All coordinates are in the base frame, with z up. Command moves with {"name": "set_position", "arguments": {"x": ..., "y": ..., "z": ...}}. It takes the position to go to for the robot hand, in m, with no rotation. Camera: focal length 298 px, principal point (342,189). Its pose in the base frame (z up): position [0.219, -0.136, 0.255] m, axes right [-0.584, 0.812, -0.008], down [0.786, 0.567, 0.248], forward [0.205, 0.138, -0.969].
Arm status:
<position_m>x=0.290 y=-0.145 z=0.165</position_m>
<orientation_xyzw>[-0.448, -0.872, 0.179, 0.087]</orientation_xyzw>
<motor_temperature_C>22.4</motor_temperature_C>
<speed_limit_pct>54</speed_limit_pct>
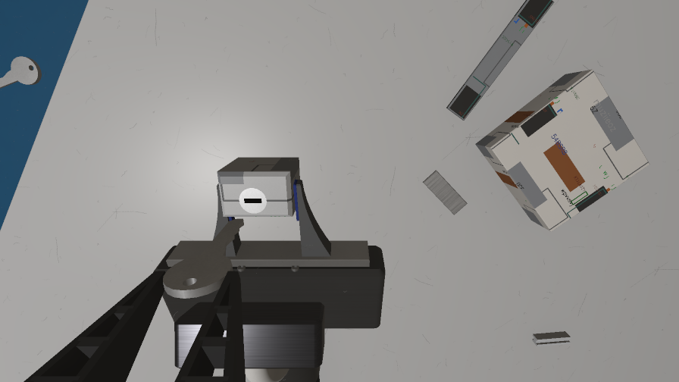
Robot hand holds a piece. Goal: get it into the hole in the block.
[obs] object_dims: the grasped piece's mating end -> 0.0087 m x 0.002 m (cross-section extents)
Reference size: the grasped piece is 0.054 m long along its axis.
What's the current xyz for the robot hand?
x=0.290 y=-0.145 z=0.165
